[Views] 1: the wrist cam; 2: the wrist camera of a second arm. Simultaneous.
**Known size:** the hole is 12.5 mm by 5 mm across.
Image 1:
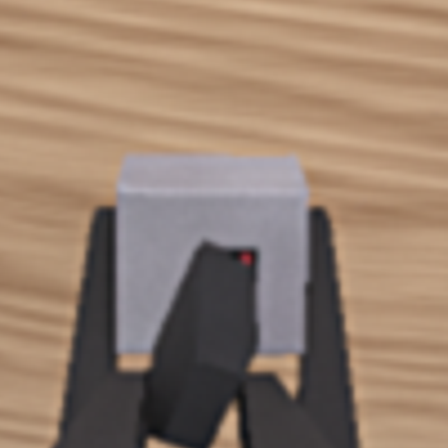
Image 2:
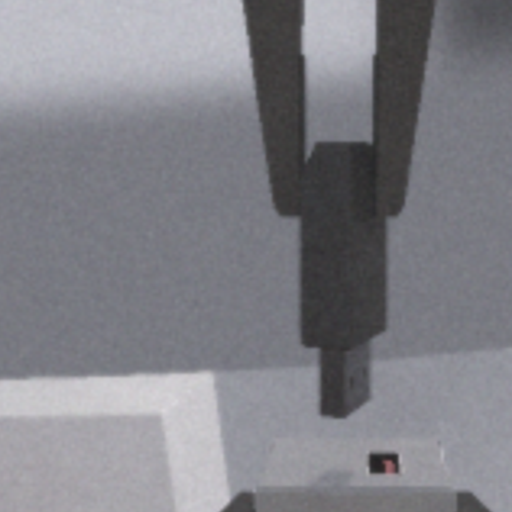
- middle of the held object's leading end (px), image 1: [201, 277]
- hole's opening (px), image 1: [240, 285]
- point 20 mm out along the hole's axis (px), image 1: [244, 329]
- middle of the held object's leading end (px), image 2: [346, 408]
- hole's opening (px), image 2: [383, 464]
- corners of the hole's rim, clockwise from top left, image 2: [367, 453], [397, 453], [401, 475], [369, 475]
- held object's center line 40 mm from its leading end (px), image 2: [345, 167]
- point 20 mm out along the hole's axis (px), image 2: [384, 345]
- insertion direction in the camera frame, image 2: [0.00, 1.00, -0.06]
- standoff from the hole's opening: 8.5 mm
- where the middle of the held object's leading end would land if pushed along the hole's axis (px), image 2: [346, 457]
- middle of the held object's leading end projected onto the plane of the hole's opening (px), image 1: [201, 261]
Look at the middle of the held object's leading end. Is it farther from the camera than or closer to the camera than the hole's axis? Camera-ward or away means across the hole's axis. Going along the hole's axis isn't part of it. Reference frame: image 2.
farther
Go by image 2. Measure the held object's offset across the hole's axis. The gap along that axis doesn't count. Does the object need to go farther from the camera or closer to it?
Closer to the camera, by 4.0 mm.
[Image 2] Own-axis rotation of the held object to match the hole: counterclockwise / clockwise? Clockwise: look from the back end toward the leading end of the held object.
counterclockwise
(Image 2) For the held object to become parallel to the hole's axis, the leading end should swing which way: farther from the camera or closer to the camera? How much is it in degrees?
closer, 2.8°
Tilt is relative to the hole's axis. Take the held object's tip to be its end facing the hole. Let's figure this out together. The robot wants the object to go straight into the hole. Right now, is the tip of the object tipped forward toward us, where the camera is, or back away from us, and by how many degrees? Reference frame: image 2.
Back away from us, 2.8 degrees.
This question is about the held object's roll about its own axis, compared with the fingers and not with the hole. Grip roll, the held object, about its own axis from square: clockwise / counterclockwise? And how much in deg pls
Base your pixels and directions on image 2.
clockwise, 21.3°
